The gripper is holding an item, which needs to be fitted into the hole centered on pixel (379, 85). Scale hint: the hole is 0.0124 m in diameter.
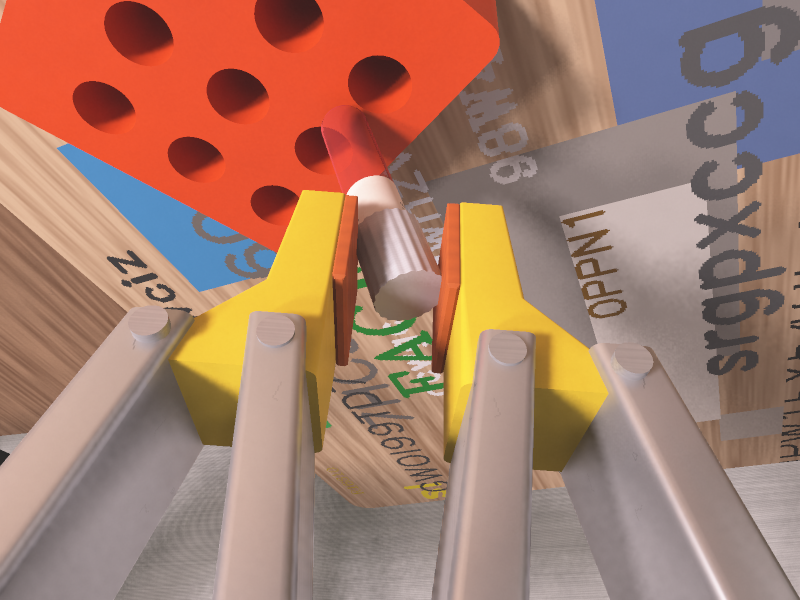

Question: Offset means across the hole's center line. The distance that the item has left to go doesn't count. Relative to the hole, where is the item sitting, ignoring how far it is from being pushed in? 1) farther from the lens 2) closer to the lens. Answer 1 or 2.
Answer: 1

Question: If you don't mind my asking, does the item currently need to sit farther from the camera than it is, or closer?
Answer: closer

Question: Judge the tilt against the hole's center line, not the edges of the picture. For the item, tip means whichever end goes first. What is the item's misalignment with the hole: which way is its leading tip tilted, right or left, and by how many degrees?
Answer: Left, 18.9 degrees

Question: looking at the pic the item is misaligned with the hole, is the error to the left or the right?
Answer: to the left

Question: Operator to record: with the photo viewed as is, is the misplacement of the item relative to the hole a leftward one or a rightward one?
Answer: Leftward
